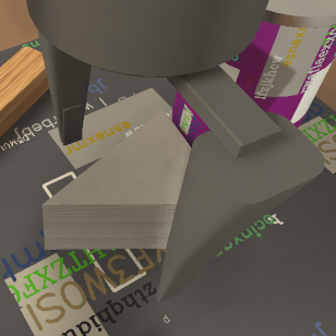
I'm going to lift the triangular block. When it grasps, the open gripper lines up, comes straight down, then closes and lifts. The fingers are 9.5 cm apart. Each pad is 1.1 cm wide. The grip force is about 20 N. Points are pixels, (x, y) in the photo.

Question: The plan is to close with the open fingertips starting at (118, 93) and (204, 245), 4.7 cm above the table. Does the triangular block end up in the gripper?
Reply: No
